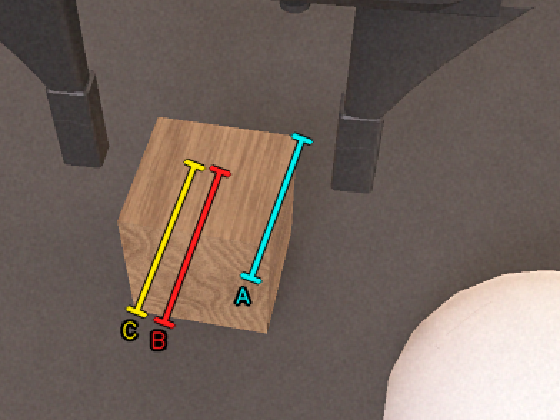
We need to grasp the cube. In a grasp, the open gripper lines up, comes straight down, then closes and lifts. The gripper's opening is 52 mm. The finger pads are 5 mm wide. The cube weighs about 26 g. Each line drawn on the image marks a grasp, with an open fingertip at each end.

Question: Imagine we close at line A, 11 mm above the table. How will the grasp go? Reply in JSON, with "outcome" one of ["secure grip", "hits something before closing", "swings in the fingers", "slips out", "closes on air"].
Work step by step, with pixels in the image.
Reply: Open fingertips: [250, 278] and [302, 138]
Way in: a finger hits the cube at [237, 213].
Answer: {"outcome": "hits something before closing"}
